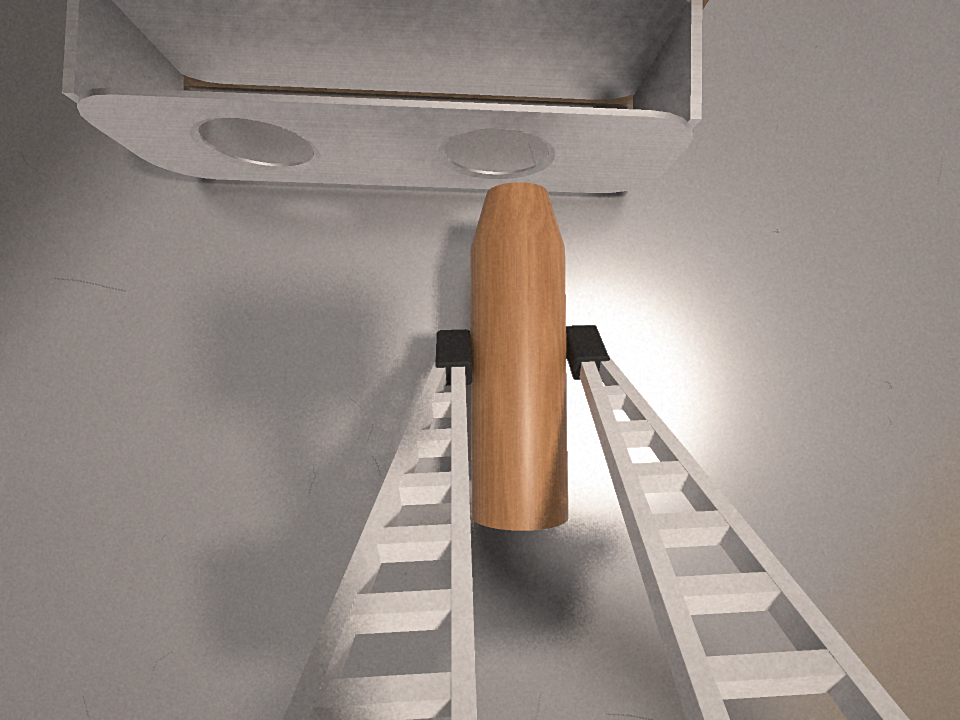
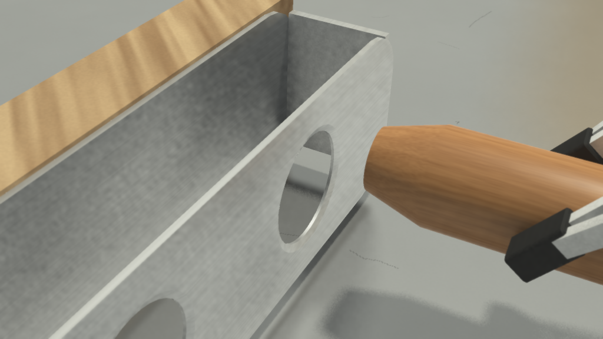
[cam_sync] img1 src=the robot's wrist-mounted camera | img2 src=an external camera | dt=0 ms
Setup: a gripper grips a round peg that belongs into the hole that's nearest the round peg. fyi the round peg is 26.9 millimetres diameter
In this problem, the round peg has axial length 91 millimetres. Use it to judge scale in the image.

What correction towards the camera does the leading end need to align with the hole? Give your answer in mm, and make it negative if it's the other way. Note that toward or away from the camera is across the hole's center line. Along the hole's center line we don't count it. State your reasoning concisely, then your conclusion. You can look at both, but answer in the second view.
The second view: leading end at (376, 158), hole at (310, 189)
The first view: leading end at (516, 193), hole at (496, 156)
Let g be the gap along the axis, d the offset away from the second view's camera, and s the offset downward in the second view
s ≈ -13.0 mm
In the second view it looks 13.6 mm out along the axis: 0.94 g + 0.35 d + 0.01 s = 13.6
In the first view it looks 6.1 mm across the axis (right is positive): 0.76 d - 0.65 s = 6.1
Solving: g = 15.8 mm, d = -3.1 mm
=> -3.1
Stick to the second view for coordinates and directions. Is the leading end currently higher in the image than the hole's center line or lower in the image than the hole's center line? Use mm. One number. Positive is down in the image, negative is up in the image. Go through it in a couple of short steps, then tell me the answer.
Leading end at (376, 158), hole at (310, 189)
Gap along the axis ≈ 15.9 mm
Pushed straight in, it lands at (321, 141)
Its miss has a component of 48.5 px up in the image
Scale that way ≈ 3.72 px/mm
Offset = 48.5 / 3.72 = 13.0 mm
=> -13.0
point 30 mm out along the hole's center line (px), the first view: (494, 252)
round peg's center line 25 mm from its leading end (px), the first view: (517, 280)
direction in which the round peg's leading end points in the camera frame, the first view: [-0.01, -1.00, 0.04]
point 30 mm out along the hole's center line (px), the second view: (414, 224)
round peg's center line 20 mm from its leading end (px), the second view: (451, 180)
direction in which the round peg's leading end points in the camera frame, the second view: [-0.90, -0.28, 0.35]
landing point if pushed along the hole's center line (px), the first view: (518, 139)
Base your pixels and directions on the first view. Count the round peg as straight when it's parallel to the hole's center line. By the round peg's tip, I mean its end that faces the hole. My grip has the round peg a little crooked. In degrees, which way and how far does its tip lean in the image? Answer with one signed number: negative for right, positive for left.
2°
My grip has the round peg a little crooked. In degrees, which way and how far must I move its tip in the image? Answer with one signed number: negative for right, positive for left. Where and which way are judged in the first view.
-2°
